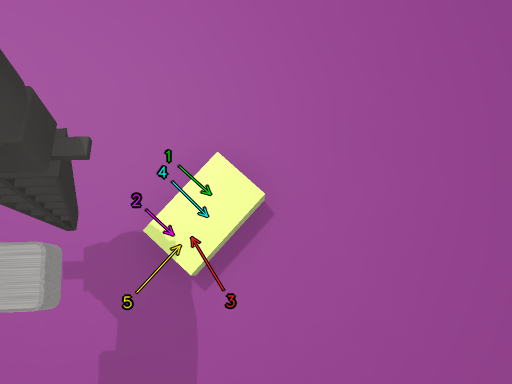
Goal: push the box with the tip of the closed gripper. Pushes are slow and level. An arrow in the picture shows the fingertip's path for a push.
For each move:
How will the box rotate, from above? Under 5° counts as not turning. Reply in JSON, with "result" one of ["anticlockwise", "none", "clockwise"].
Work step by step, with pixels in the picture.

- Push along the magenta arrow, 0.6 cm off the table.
Center of mass: (206, 214)
Path: (146, 210) to (172, 234)
Looking along the push, its line passes 3.2 cm right of the center of mass.
Pushing on the right turns it counterclockwise.
Answer: {"result": "anticlockwise"}
